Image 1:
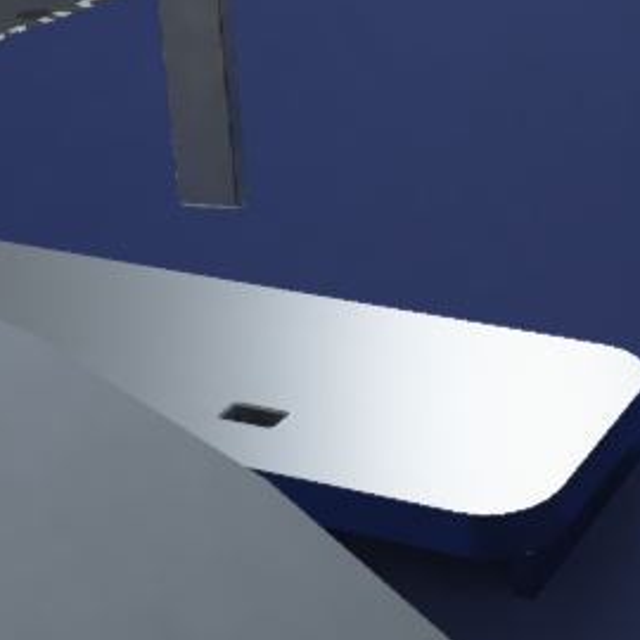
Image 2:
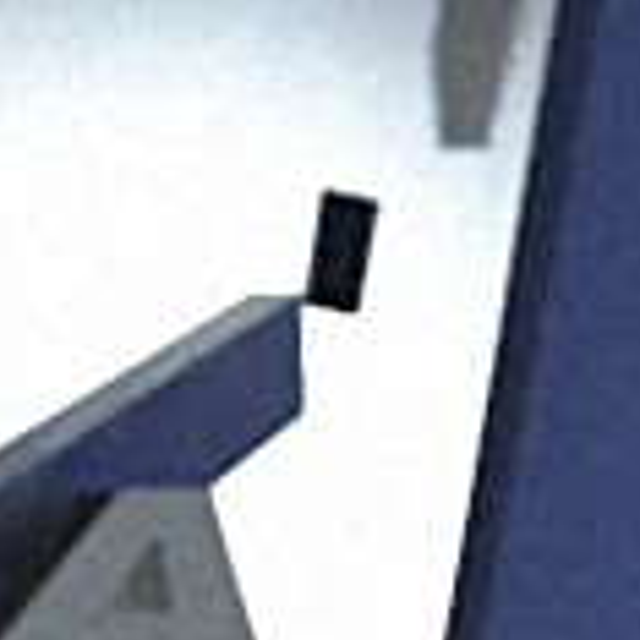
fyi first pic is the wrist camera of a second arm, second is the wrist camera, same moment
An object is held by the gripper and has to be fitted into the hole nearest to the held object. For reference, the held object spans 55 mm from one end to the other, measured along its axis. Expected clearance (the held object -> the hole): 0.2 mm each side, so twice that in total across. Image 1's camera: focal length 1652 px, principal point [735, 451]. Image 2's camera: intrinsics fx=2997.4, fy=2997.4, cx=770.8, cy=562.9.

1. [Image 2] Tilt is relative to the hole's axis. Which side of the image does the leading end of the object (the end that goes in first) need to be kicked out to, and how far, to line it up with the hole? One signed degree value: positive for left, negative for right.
10°

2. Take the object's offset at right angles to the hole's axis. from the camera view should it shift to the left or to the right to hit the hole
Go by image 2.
to the left

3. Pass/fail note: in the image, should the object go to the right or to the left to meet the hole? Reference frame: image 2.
To the left

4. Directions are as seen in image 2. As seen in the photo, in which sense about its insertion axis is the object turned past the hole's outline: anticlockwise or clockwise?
anticlockwise

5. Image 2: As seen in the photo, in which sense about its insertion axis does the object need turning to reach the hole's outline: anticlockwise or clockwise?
clockwise
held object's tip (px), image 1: [214, 204]
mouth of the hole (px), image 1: [253, 414]
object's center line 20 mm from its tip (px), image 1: [199, 53]
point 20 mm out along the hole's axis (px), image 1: [230, 291]
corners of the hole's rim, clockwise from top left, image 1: [218, 416], [235, 402], [287, 412], [271, 427]
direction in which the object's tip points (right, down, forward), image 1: [-0.03, 0.92, 0.38]
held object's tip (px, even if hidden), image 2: [280, 352]
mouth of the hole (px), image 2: [340, 253]
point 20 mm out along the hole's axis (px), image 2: [300, 311]
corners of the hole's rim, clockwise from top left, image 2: [321, 189], [378, 201], [359, 315], [303, 304]
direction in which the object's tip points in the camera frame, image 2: [0.17, -0.29, 0.94]
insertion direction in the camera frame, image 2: [0.00, -0.30, 0.95]
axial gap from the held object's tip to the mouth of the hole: 3.3 cm
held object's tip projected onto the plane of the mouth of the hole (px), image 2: [349, 249]
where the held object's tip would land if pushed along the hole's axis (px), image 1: [253, 417]
